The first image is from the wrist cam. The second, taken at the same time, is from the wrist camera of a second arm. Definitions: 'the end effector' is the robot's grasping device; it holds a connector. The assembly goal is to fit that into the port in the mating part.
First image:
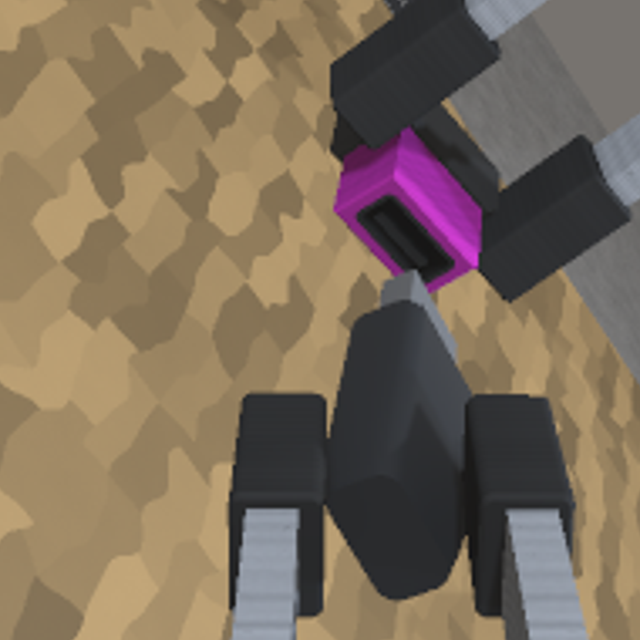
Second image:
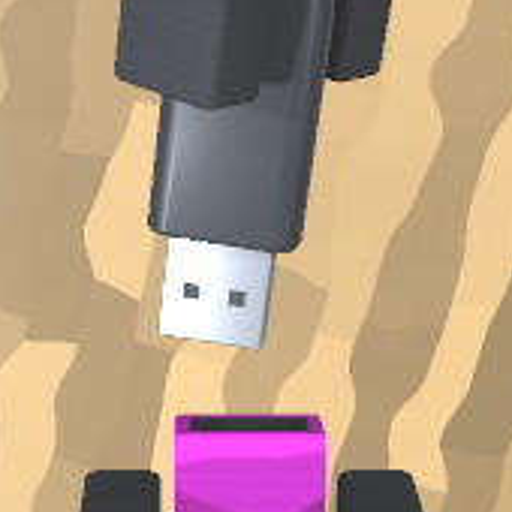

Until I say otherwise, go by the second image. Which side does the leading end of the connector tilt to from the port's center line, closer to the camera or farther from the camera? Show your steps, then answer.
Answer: If it were straight, the connector would be seen about 79° from end-on
It's seen about 73° from end-on
Its rear end leans 79 - 73 = 6° closer to the camera, so its leading end points farther from the camera
Final answer: farther
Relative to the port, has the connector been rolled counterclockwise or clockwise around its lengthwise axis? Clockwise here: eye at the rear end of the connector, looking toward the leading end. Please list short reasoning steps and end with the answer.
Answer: Across its leading end, its midline runs from (161, 329) to (262, 346)
Matched to the port, that would run from (160, 331) to (263, 343)
So it's rolled about 11° clockwise
Final answer: clockwise
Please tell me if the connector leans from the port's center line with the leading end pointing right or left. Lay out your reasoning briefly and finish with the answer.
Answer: Leading end at (211, 337)
20 mm back along its center line: (233, 167)
If it were straight, that would be at (212, 164)
The difference has a component of 20.9 px right
At about 8.89 px/mm, that's 20.9 / 8.89 = 2.4 mm
Its rear end leans asin(2.4 / 20) = 7° that way, so its leading end points left
Final answer: left
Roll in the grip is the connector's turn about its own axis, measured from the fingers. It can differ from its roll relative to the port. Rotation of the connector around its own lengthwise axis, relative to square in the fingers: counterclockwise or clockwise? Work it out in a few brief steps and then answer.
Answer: Across its leading end, its midline runs from (161, 329) to (262, 346)
Square in the fingers, that would run from (172, 323) to (252, 351)
So it's rolled about 28° counterclockwise
Final answer: counterclockwise
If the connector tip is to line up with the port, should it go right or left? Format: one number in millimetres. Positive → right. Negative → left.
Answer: 4.4
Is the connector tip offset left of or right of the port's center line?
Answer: left
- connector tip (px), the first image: (420, 313)
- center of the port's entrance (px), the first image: (405, 240)
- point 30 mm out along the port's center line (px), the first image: (383, 396)
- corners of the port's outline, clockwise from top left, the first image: (359, 216), (390, 197), (451, 264), (420, 282)
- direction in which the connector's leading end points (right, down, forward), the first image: [0.06, -0.43, 0.90]
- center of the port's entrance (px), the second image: (249, 423)
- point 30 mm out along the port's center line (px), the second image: (251, 166)
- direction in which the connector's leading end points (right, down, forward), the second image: [-0.13, 0.96, 0.26]
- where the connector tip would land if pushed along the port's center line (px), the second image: (211, 423)
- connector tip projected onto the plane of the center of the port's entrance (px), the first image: (426, 264)
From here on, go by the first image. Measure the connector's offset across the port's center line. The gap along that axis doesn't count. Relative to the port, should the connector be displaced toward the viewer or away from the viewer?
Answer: Toward the viewer
